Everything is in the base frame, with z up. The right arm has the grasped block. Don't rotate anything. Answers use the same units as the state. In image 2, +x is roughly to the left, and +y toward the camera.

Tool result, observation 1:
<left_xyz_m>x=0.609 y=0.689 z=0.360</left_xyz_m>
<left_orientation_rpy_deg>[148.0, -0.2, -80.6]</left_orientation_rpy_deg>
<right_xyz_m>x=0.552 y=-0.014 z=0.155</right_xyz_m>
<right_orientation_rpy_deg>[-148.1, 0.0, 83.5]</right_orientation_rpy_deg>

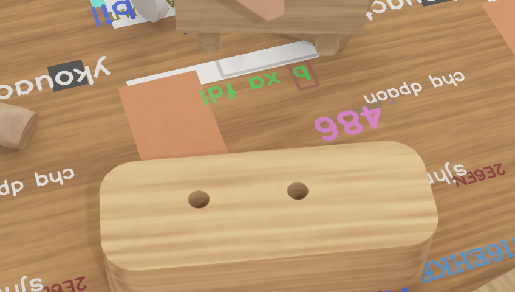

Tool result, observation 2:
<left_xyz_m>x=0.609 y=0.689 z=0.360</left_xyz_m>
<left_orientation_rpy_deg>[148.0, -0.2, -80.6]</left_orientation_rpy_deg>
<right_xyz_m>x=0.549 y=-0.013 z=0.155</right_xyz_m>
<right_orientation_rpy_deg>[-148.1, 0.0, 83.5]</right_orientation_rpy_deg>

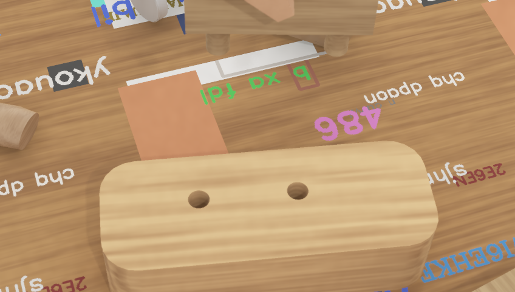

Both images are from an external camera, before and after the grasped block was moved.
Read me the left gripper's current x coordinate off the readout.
0.609 m
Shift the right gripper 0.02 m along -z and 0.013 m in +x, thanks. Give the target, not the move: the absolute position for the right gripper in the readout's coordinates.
x=0.562 y=-0.013 z=0.135
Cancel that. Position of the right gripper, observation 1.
x=0.552 y=-0.014 z=0.155
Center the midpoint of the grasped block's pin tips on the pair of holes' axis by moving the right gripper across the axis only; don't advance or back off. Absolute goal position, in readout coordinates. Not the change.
x=0.556 y=-0.010 z=0.155
